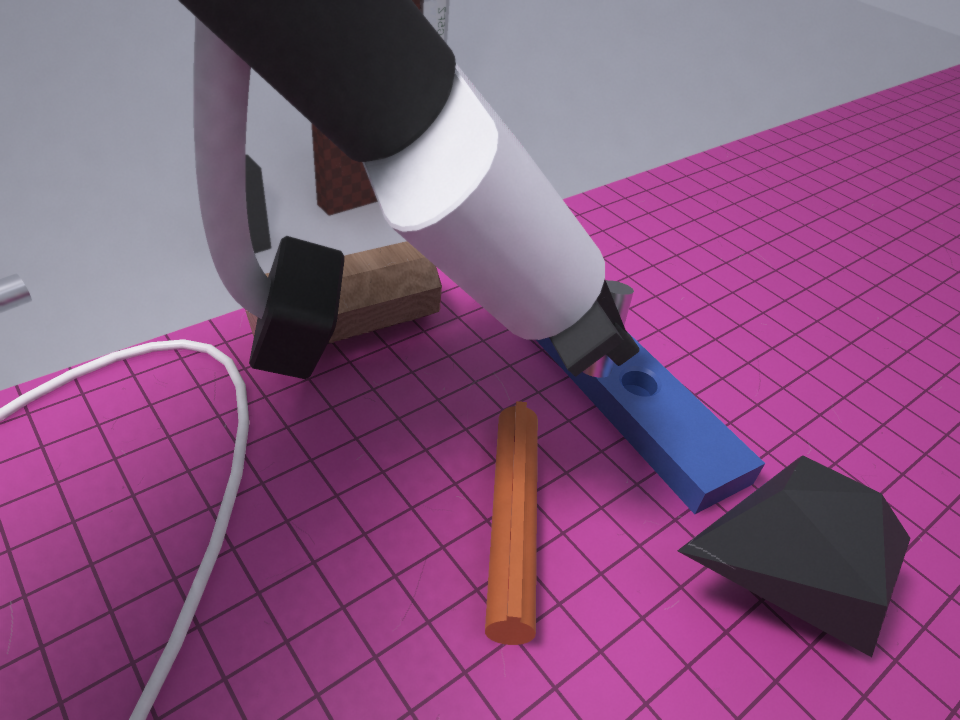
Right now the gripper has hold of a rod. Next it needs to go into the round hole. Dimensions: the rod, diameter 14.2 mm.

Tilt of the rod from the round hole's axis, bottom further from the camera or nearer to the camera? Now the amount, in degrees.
nearer, 16°
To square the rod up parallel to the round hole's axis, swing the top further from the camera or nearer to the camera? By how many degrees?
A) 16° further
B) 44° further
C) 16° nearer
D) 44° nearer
C
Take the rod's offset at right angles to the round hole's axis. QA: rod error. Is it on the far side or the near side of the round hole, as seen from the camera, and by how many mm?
Near side, 15 mm
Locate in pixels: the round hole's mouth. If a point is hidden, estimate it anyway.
[640, 381]
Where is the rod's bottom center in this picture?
[594, 369]
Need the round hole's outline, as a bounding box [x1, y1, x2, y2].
[622, 368, 658, 394]
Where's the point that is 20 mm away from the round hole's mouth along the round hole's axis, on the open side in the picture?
[652, 347]
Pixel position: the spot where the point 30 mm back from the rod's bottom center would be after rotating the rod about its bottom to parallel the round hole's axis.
[610, 313]
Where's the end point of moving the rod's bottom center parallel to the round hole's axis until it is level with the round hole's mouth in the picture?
[588, 389]
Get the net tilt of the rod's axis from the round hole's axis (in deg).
16°
